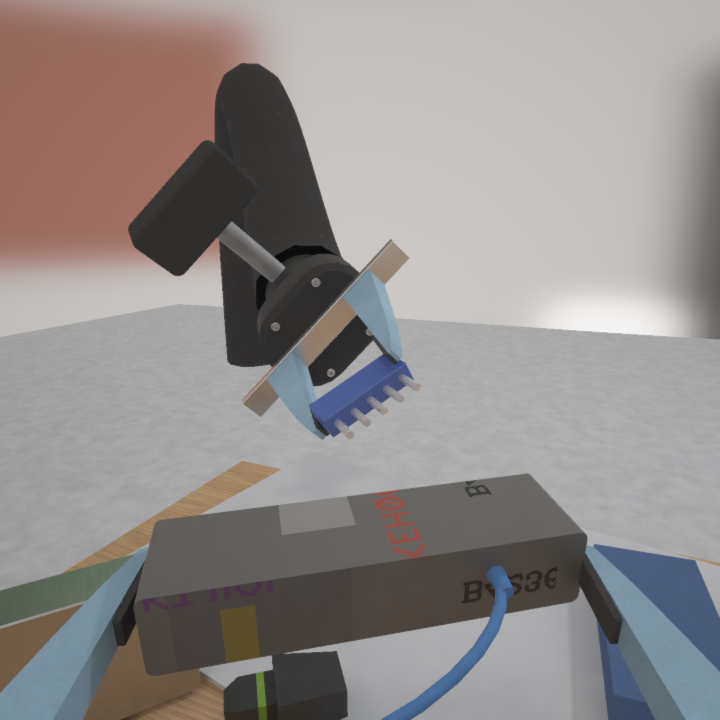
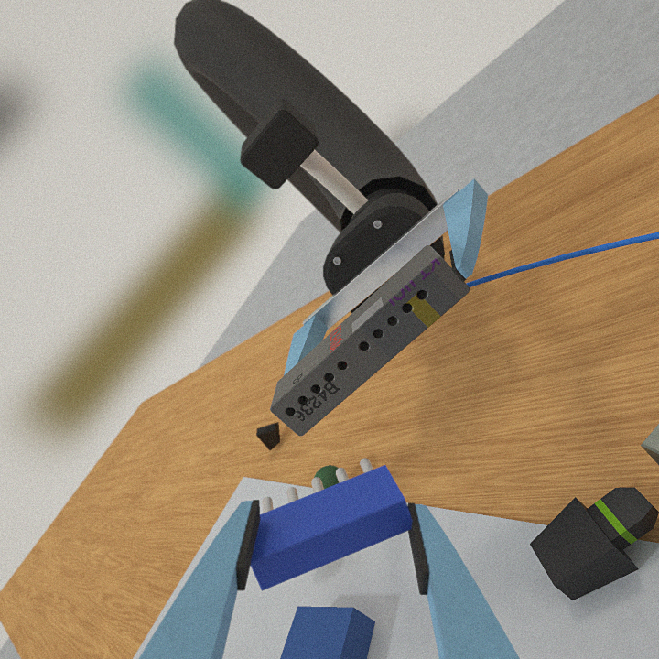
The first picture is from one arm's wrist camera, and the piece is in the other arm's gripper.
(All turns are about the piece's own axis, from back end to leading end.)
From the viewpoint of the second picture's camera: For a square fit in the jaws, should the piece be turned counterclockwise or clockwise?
clockwise
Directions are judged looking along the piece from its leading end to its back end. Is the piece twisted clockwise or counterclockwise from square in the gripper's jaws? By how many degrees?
clockwise, 19°
